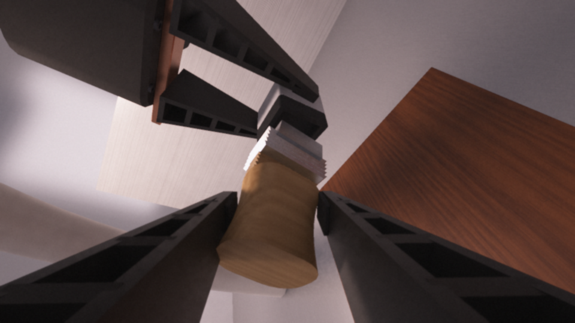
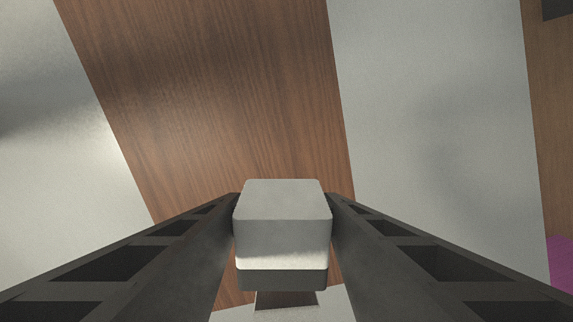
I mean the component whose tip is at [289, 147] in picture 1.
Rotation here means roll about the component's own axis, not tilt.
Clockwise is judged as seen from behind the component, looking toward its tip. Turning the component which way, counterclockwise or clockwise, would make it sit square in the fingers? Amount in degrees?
counterclockwise, 31.1 degrees
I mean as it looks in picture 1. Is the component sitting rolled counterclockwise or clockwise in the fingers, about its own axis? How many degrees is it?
clockwise, 31.1 degrees
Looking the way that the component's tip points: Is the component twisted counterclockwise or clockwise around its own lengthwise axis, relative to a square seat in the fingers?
clockwise
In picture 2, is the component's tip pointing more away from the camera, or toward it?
toward
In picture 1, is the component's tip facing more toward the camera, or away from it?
away
